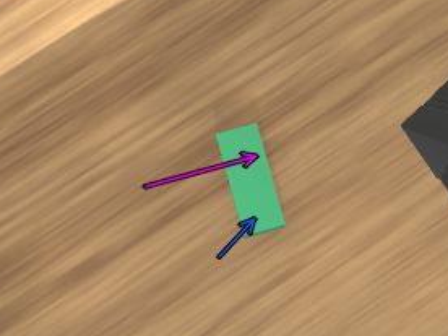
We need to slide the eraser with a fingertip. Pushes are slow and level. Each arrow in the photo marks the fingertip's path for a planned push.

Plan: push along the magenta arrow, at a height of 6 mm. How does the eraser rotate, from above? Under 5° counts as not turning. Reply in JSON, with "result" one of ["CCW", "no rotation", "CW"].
{"result": "CW"}
